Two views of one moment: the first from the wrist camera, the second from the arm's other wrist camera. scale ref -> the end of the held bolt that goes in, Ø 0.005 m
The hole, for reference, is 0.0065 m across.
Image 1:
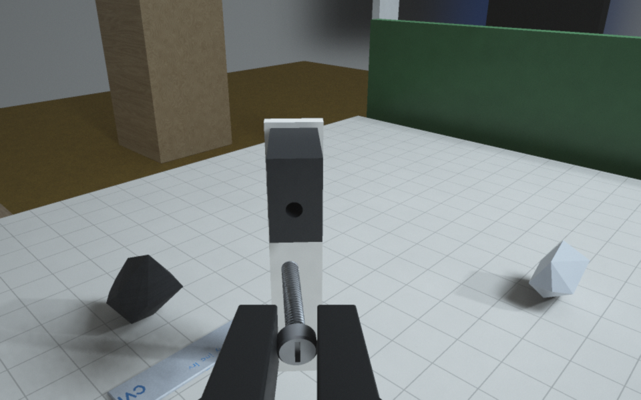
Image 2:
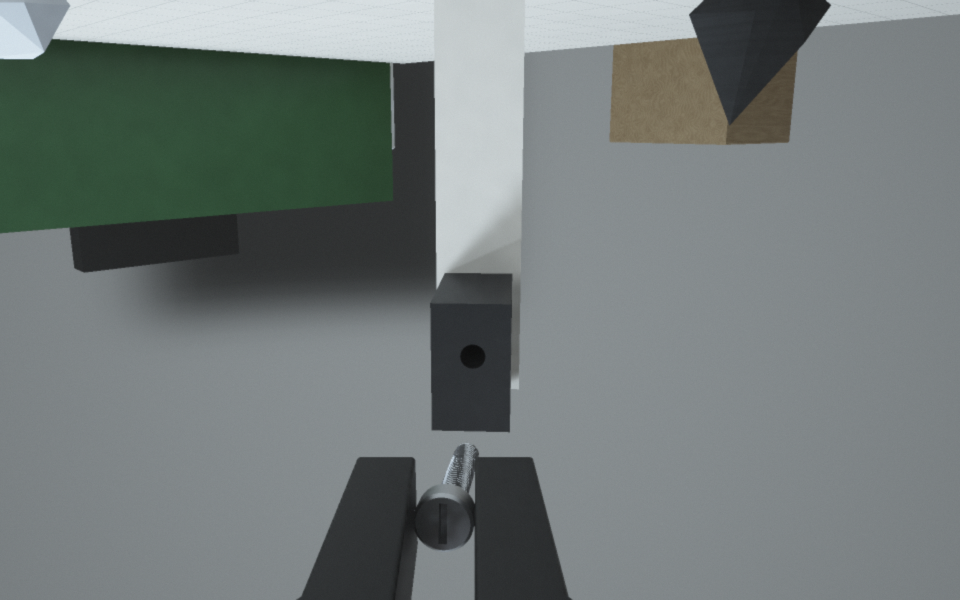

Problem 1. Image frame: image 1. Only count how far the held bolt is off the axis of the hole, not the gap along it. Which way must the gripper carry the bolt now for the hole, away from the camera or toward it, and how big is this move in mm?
Away from the camera, 4.7 mm.
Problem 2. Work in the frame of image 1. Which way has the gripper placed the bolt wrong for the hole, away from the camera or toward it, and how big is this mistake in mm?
Toward the camera, 4.7 mm.
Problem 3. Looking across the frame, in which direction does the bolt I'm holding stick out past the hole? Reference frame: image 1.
To the left.
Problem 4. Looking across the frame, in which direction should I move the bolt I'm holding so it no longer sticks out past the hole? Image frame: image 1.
To the right.
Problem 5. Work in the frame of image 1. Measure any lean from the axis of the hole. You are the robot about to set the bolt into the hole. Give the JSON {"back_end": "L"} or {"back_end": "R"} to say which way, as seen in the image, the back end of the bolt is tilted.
{"back_end": "R"}
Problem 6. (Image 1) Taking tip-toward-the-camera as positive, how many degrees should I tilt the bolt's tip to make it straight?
-5.6 degrees
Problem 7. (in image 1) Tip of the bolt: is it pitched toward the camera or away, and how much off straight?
Toward, 5.6°
